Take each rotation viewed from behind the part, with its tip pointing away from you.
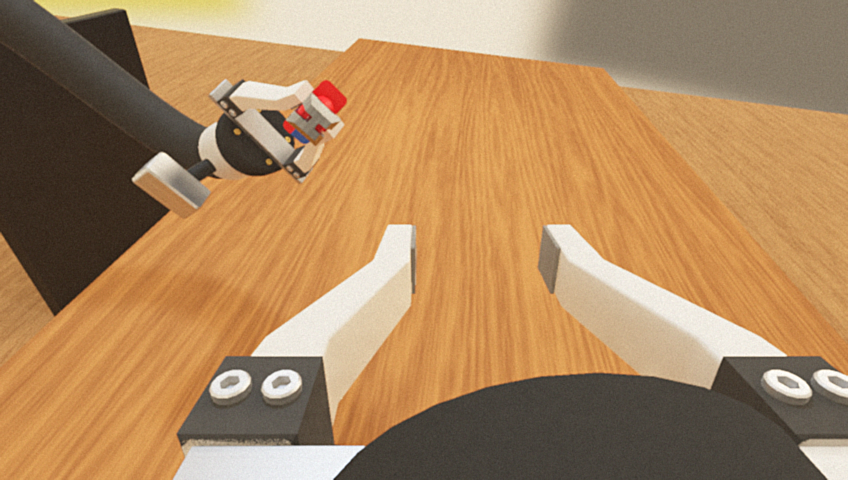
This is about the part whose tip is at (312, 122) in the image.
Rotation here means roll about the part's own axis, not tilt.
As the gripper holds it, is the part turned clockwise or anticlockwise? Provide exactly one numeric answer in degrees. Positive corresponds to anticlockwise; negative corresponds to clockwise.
-7
